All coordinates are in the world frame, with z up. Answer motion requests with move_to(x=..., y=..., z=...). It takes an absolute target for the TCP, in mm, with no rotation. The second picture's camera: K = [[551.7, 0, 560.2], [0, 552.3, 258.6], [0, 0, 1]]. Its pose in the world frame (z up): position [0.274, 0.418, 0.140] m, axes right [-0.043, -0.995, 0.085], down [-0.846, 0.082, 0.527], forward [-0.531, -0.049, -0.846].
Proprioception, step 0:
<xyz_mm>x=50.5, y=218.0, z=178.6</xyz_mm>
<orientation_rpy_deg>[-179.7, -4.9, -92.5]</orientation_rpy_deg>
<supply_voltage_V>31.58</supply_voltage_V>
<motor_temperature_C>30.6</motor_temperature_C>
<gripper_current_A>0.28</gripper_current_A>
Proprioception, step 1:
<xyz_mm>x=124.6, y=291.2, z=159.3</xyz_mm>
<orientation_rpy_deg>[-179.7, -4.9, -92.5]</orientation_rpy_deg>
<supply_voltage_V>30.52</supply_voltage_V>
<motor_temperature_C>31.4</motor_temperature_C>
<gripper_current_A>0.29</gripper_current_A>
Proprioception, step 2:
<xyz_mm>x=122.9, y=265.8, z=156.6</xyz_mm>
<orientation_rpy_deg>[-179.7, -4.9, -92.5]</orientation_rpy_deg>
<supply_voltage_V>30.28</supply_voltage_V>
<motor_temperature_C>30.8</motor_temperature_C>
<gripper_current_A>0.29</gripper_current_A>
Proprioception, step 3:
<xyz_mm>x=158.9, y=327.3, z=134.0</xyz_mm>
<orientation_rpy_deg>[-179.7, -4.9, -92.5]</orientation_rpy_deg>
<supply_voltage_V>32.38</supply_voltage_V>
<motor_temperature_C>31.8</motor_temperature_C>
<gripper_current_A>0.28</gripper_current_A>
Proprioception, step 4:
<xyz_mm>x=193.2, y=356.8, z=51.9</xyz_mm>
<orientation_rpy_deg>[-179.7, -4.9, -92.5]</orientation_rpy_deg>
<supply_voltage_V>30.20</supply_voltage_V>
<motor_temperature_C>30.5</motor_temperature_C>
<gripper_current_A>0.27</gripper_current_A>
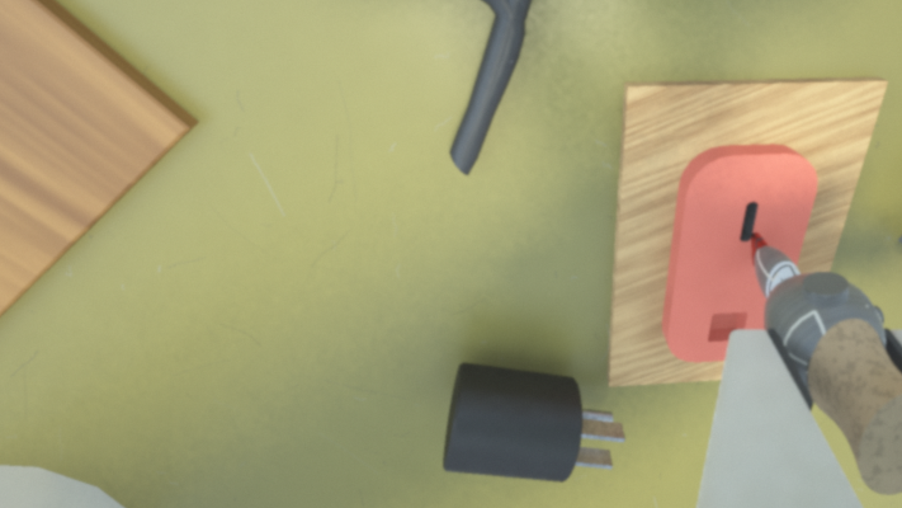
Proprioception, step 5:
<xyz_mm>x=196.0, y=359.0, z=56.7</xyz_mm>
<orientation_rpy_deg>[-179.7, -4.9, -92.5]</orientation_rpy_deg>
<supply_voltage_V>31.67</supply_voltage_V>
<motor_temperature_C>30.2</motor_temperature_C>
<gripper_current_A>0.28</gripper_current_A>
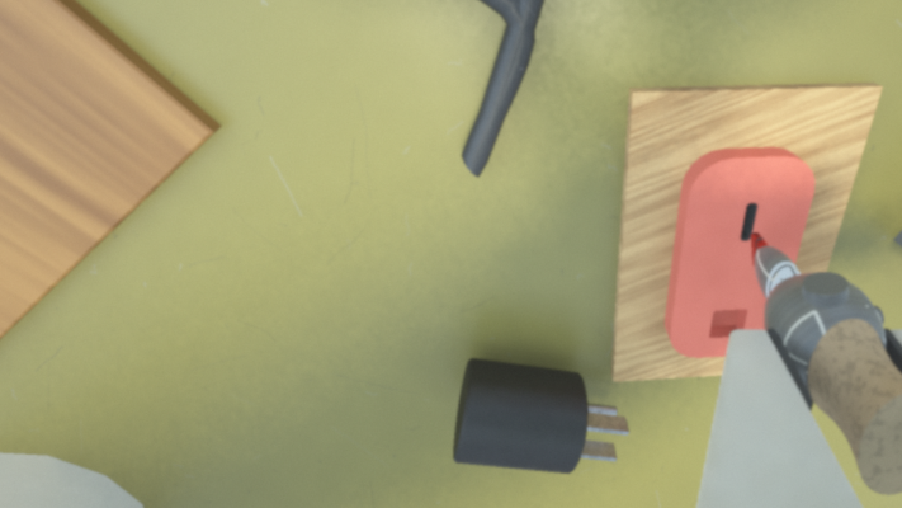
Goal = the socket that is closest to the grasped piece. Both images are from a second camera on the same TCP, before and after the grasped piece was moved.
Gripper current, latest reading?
0.28 A
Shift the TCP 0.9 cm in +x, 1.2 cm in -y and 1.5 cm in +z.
move_to(x=205.0, y=347.0, z=71.7)
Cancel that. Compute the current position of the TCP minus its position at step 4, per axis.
x=2.8, y=2.2, z=4.8
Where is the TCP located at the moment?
x=196.0, y=359.0, z=56.7
